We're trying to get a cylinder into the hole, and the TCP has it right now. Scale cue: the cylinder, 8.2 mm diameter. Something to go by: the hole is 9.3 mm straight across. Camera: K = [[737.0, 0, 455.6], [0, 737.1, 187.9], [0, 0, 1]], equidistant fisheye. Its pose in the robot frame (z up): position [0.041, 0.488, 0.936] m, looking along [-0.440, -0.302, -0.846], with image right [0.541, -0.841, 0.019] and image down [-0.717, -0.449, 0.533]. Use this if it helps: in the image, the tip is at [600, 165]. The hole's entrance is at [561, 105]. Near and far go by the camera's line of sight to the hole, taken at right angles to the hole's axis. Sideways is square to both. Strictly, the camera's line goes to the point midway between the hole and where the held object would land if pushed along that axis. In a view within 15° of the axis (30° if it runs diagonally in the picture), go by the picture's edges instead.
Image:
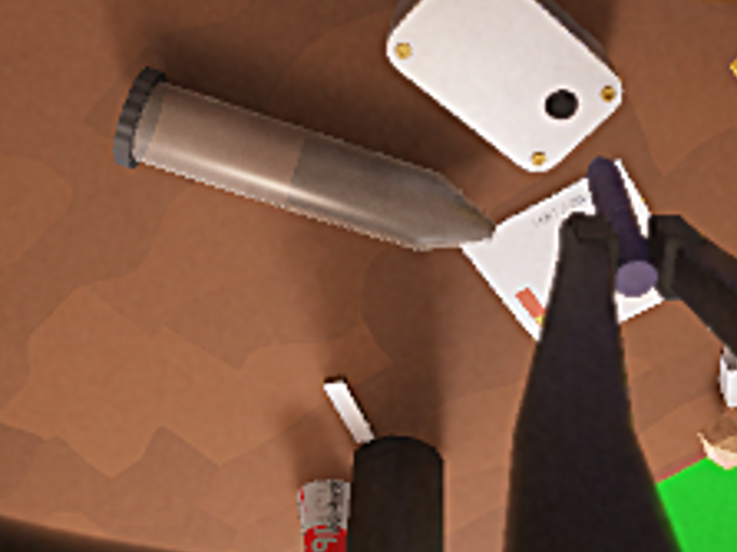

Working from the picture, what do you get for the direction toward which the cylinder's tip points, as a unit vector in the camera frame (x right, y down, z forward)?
[0.02, -0.49, 0.87]
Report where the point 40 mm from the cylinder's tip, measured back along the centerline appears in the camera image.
[631, 266]
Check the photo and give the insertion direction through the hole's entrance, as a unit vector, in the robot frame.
[0.00, 0.00, -1.00]
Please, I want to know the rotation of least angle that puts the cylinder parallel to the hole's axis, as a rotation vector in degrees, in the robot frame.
[4, -1, 0]
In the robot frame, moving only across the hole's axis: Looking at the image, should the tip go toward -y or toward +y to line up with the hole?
+y
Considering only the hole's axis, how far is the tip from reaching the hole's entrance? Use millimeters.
36.8 mm
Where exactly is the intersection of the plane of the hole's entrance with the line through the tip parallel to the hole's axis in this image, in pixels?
[575, 97]
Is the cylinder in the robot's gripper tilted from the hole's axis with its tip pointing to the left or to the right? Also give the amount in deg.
right, 1°
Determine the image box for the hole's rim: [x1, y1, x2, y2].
[545, 90, 578, 120]
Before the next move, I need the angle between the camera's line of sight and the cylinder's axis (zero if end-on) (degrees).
29°
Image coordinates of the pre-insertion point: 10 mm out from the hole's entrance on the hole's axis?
[567, 121]
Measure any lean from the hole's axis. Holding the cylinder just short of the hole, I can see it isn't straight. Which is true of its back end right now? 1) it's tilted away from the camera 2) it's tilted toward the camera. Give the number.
2
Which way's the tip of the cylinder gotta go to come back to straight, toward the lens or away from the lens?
Toward
